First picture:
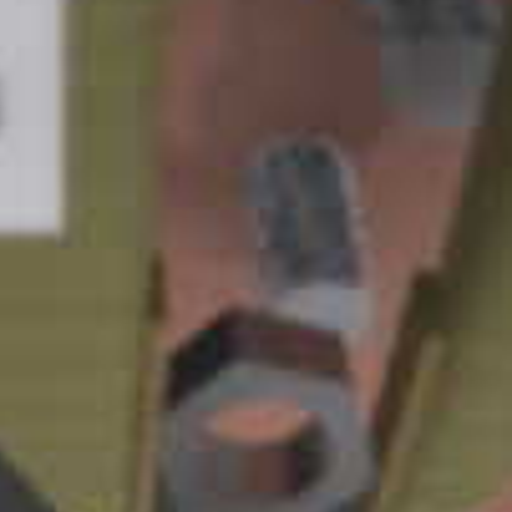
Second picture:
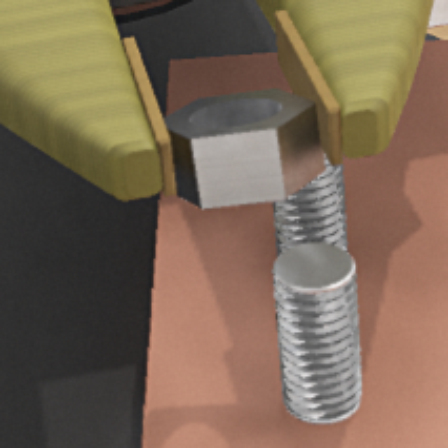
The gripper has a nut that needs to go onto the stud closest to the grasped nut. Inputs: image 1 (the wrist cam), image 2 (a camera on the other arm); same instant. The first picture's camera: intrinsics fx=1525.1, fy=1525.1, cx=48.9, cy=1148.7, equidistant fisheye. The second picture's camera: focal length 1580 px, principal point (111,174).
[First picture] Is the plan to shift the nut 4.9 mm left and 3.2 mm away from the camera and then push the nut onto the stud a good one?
No. That move goes the wrong way. Swing the nut's back end 2° left and 14° away from the camera, pivoting on its leading end. Shift the nut 4.9 mm right and 3.2 mm away from the camera. Then push it straight on.
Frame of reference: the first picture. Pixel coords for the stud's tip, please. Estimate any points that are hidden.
(320,320)
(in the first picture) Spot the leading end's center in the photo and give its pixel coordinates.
(255,392)
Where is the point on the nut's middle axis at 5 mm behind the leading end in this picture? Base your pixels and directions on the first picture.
(262,437)
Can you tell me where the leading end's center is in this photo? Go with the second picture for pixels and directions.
(245,183)
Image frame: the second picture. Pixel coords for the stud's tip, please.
(313,265)
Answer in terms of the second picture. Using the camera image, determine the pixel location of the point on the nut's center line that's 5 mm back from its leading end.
(238,131)
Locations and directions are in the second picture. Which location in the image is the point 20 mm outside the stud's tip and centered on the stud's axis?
(301,79)
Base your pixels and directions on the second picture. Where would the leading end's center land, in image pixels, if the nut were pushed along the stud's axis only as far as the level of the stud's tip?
(252,262)
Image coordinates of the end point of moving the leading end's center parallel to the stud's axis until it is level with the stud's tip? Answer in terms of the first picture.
(246,296)
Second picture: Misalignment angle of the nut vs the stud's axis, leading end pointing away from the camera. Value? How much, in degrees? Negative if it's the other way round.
-14
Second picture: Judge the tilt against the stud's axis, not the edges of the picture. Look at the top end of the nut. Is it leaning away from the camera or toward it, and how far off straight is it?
Away from the camera, 14 degrees
